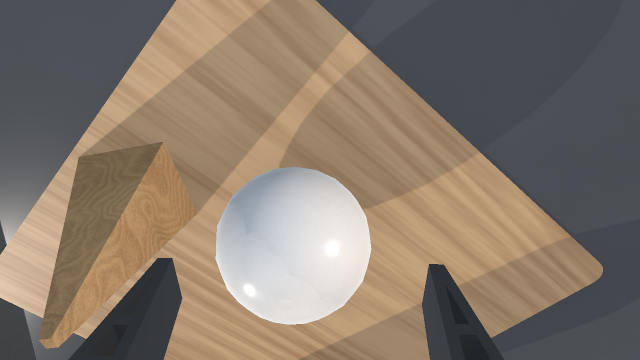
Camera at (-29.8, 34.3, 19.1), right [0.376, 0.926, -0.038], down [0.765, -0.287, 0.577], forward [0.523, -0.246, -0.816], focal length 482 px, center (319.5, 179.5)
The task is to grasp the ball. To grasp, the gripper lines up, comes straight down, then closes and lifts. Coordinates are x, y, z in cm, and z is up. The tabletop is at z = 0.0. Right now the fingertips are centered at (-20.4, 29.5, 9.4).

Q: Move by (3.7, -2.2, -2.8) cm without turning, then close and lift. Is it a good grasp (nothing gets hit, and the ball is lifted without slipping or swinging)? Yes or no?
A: No

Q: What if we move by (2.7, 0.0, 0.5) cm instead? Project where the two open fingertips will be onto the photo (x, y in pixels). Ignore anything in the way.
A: (218, 347) and (450, 354)

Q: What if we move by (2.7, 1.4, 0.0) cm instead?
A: (260, 324) and (491, 330)

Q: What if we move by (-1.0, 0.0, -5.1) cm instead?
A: (201, 157) and (398, 161)
